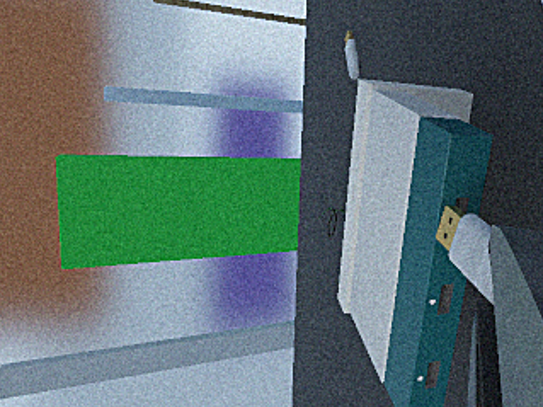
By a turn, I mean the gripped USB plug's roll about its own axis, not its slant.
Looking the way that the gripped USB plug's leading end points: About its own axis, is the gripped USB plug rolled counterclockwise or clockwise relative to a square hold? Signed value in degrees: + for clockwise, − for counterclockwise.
10
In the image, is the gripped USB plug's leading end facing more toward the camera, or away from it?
away
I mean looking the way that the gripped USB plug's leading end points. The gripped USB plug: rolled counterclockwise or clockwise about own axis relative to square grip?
clockwise
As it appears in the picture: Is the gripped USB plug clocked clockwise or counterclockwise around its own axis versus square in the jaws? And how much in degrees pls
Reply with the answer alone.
clockwise, 10 degrees
